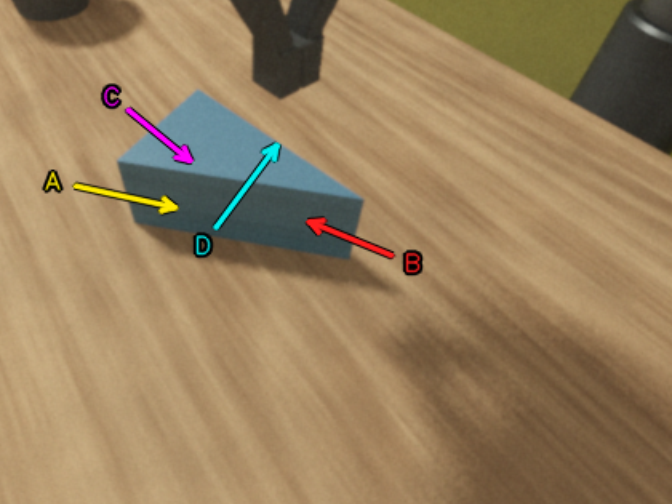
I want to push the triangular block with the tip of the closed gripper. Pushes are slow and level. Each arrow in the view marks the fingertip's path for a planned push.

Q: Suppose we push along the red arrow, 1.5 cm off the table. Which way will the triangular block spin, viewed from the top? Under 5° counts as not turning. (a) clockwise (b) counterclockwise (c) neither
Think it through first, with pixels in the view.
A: The push goes from [391, 255] to [309, 221].
In the view, it goes mostly left.
The center of mass is at [224, 178]. Projected to the push's height, it's at [224, 185].
The push's line passes through the center of mass.
Pushing left, through the center of mass, slides it with almost no turn.
Answer: c
